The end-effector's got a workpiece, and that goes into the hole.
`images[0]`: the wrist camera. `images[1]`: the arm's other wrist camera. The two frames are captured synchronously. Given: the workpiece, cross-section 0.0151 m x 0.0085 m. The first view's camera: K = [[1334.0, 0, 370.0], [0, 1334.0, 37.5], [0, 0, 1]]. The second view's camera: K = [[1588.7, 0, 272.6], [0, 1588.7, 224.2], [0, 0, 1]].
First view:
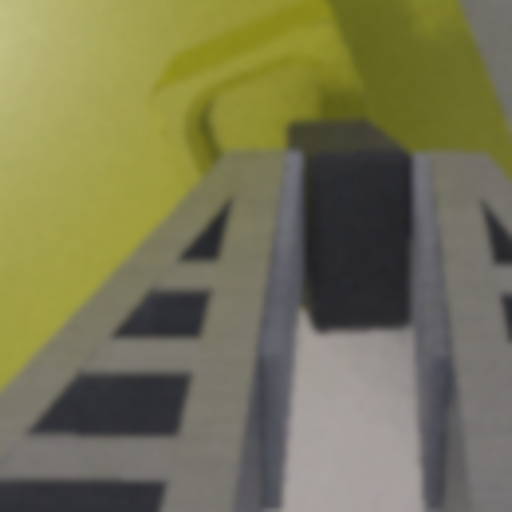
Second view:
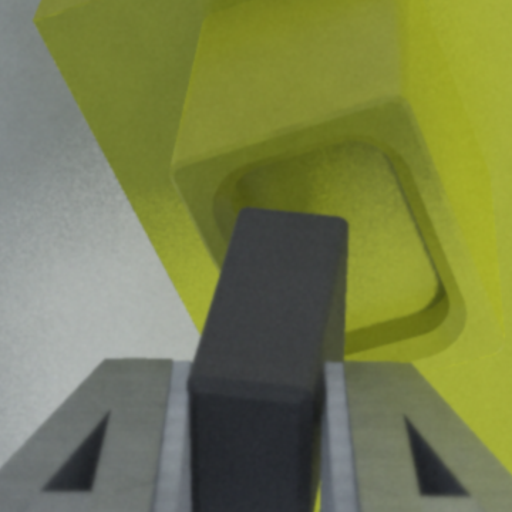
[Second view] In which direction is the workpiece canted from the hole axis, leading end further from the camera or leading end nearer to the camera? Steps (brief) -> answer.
If it were straight, the workpiece would be seen about 36° from end-on
It's seen about 40° from end-on
Its back end leans 40 - 36 = 4° further from the camera, so its leading end points nearer to the camera
=> nearer
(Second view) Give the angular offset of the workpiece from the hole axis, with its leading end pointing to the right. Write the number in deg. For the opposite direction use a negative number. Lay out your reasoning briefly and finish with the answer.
Leading end at [294, 282]
20 mm back along its center line: [249, 463]
If it were straight, that would be at [278, 456]
The difference has a component of 28.3 px to the left
At about 14.6 px/mm, that's 28.3 / 14.6 = 1.9 mm
Its back end leans asin(1.9 / 20) = 5° that way, so its leading end points to the right
=> +5
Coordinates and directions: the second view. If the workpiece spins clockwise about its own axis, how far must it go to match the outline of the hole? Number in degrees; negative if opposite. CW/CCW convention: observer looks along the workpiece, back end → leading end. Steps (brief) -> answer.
Across its leading end, its midline runs from [250, 278] to [337, 287]
Matched to the hole, that would run from [254, 291] to [334, 274]
So it's rolled about 22° clockwise
=> -22
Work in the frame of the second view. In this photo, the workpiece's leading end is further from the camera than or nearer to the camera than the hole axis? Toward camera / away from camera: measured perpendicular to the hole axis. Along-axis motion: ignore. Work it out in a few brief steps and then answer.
The second view: leading end at [294, 282], hole at [341, 263]
The first view: leading end at [328, 196], hole at [290, 175]
Let g be the gap along the axis, d the offset away from the second view's camera, and s the offset to the right in the second view
s ≈ -3.7 mm
In the second view it looks 1.7 mm out along the axis: 0.58 g + 0.81 d + 0.02 s = 1.7
In the first view it looks 2.1 mm out along the axis: 0.22 g - 0.97 d - 0.08 s = 2.1
Solving: g = 4.3 mm, d = -0.9 mm
=> nearer
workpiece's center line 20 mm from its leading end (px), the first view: [362, 242]
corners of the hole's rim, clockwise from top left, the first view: [187, 109], [314, 57], [391, 240], [266, 292]
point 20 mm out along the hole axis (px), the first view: [292, 228]
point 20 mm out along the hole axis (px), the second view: [333, 428]
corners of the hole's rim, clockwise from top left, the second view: [216, 189], [378, 139], [460, 334], [308, 375]
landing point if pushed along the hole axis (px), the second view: [296, 251]
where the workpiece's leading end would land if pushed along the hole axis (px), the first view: [327, 185]
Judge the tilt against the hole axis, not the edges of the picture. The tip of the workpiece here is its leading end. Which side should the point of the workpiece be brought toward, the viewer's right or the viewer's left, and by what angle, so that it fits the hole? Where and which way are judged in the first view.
The viewer's right, 6°
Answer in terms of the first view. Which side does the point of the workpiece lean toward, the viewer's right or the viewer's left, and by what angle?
The viewer's left, 6°
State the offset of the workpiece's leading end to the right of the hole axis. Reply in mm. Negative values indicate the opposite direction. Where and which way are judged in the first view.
+3.7
